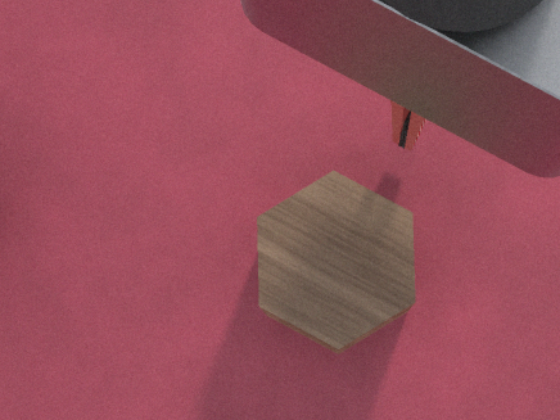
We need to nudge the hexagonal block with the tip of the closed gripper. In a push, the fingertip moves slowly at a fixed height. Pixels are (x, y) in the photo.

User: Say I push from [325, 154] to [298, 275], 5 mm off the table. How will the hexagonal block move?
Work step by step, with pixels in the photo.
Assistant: In the photo, it goes mostly down.
The center of mass is at [336, 266]. Projected to the push's height, it's at [336, 271].
The push's line passes left of the center of mass.
Pushing down, left of the center of mass, turns it counterclockwise.
Answer: It slides, and turns counterclockwise by about 30° (seen from above).
